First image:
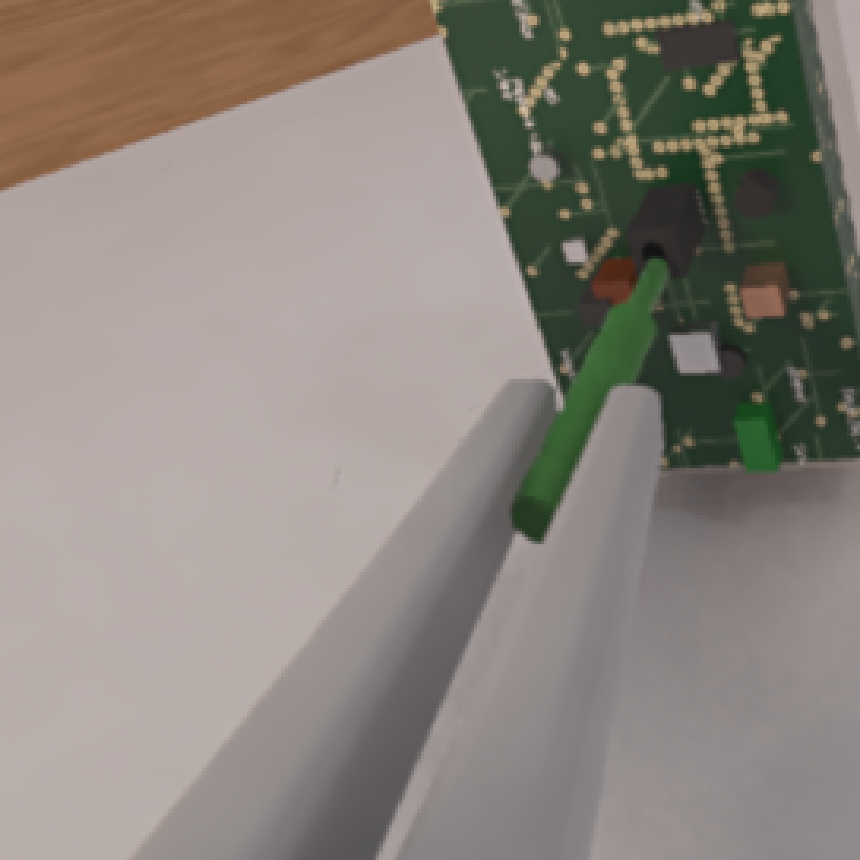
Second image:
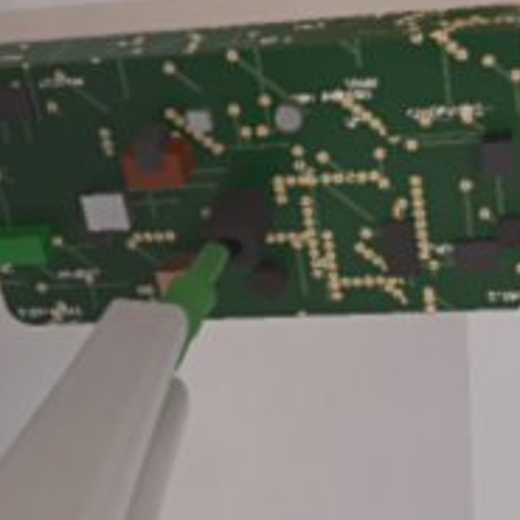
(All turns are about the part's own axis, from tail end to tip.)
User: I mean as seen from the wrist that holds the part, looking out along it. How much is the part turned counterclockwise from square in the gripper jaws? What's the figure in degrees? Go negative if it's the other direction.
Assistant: -2
